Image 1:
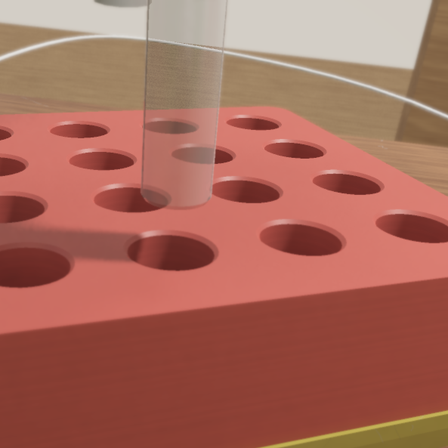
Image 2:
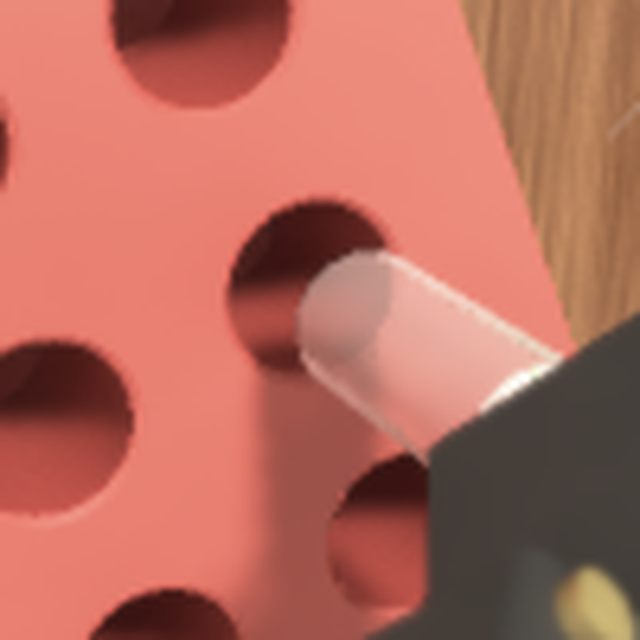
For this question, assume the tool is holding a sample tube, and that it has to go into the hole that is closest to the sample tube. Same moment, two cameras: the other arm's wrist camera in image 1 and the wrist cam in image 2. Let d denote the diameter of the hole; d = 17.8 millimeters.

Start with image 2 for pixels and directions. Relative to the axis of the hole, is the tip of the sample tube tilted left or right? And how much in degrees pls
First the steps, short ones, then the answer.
Tip at (360, 320)
20 mm back along its center line: (453, 384)
If it were straight, that would be at (453, 384)
The difference has a component of 0.0 px right
At about 10.61 px/mm, that's 0.0 / 10.61 = 0.0 mm
Its back end leans asin(0.0 / 20) = 0° that way
Answer: 0°

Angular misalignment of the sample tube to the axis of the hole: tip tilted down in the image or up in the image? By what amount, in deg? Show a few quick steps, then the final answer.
Tip at (360, 320)
20 mm back along its center line: (453, 384)
If it were straight, that would be at (453, 384)
The difference has a component of 0.0 px up in the image
At about 10.99 px/mm, that's 0.0 / 10.99 = 0.0 mm
Its back end leans asin(0.0 / 20) = 0° that way
Answer: 0°
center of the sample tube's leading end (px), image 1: (175, 198)
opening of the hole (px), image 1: (171, 249)
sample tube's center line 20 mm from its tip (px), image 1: (182, 94)
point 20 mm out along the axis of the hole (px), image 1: (176, 153)
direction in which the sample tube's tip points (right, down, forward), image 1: [-0.05, 0.88, 0.48]
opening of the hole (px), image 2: (315, 292)
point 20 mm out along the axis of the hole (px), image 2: (399, 351)
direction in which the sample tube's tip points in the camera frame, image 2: [-0.41, -0.33, 0.85]
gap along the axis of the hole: 11.1 mm
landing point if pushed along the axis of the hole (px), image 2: (316, 288)
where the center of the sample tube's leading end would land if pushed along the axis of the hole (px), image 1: (172, 249)
